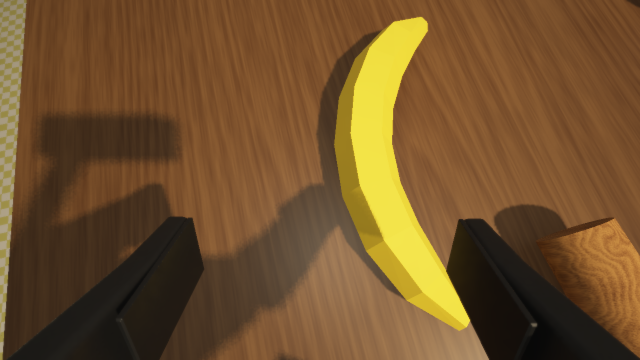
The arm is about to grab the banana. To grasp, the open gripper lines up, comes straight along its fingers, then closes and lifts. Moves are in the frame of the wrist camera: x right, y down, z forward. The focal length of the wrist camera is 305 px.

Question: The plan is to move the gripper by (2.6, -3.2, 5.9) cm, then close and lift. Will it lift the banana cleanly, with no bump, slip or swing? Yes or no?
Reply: Yes

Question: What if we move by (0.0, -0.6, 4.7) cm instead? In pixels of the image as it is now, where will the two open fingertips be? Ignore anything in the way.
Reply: (238, 211) and (407, 212)

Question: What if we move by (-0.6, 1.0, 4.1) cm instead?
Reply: (222, 246) and (399, 248)

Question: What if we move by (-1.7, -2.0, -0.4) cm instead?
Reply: (138, 180) and (402, 182)

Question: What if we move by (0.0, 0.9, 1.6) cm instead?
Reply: (216, 258) and (432, 260)
